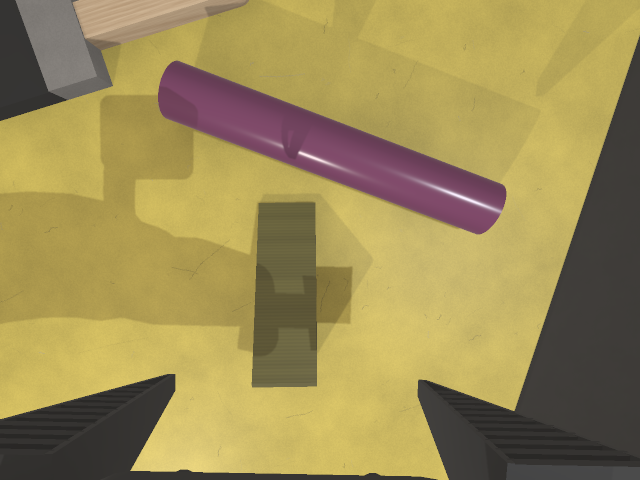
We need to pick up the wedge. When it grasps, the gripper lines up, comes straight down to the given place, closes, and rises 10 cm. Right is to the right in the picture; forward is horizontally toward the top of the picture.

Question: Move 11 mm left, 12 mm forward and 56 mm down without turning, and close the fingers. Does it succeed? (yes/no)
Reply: yes
